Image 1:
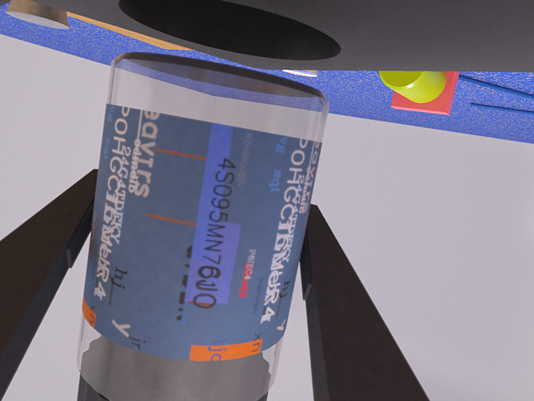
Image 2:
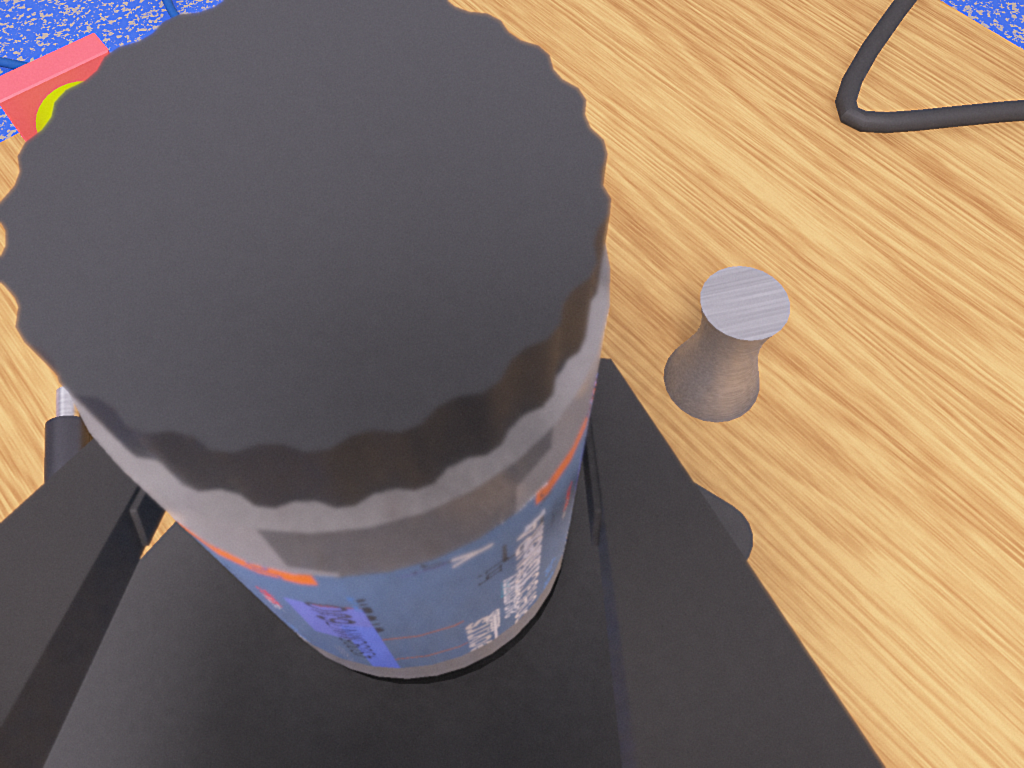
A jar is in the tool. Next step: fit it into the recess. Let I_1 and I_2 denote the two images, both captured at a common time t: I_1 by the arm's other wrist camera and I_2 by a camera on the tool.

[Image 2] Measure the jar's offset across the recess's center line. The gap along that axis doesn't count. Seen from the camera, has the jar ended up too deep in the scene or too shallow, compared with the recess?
Too shallow
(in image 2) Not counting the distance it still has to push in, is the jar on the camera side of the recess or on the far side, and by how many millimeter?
On the camera side, 2 mm.
